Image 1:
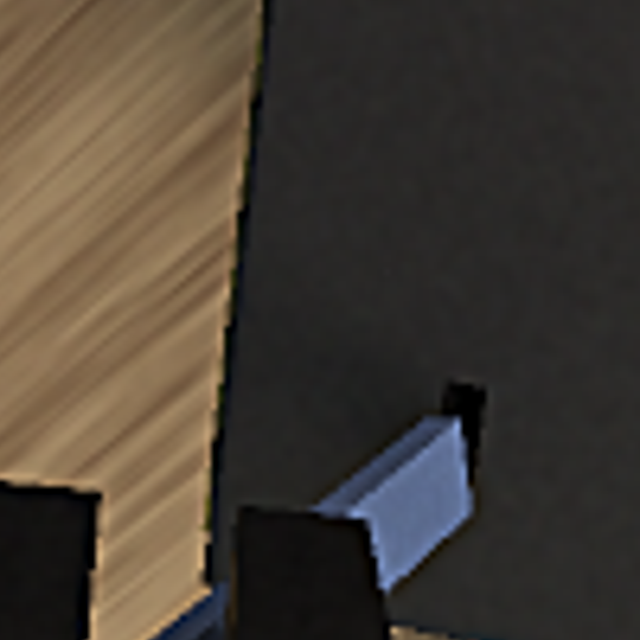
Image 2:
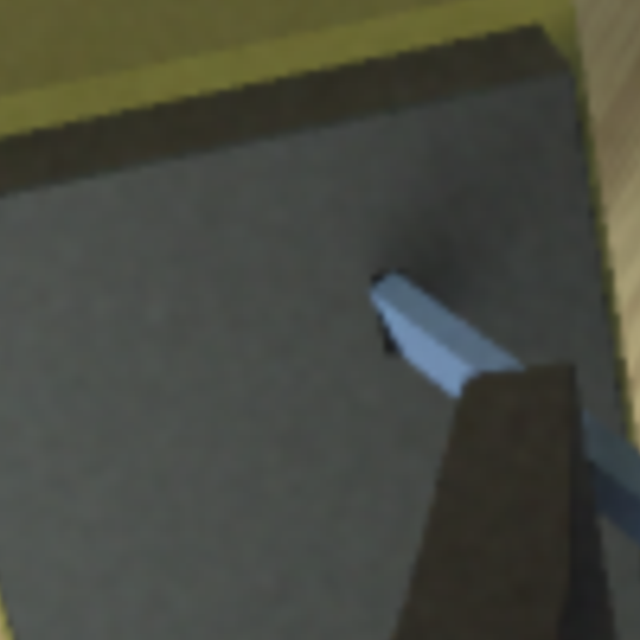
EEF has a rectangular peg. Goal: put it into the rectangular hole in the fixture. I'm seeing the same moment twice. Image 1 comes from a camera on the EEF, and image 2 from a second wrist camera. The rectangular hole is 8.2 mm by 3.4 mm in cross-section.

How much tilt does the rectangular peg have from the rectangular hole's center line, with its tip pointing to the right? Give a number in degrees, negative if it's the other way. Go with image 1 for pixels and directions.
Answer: 16
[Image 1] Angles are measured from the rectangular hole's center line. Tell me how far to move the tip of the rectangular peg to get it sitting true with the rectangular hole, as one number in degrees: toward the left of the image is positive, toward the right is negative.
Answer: 16°
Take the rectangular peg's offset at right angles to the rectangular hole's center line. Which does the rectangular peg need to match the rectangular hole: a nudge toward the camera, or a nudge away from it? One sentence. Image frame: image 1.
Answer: It needs a nudge toward the camera.
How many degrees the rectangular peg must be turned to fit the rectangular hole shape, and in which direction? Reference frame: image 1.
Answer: 16° clockwise
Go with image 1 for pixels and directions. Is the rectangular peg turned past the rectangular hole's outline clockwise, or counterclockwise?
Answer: counterclockwise
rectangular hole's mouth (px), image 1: (459,431)
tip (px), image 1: (451,464)
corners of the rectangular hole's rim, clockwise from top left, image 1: (445,380), (487,388), (472,482), (430,473)
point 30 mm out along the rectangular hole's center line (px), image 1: (395,616)
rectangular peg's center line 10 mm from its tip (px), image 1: (395,511)
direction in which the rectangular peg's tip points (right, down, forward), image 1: [0.48, -0.27, 0.83]
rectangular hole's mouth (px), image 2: (396,312)
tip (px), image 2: (398,313)
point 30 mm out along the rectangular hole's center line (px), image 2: (447,458)
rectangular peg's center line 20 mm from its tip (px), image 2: (496,389)
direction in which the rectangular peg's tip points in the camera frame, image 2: [-0.42, -0.36, 0.83]
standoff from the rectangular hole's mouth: 3.3 mm
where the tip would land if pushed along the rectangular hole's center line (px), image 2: (393,299)
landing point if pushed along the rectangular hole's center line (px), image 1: (457,446)
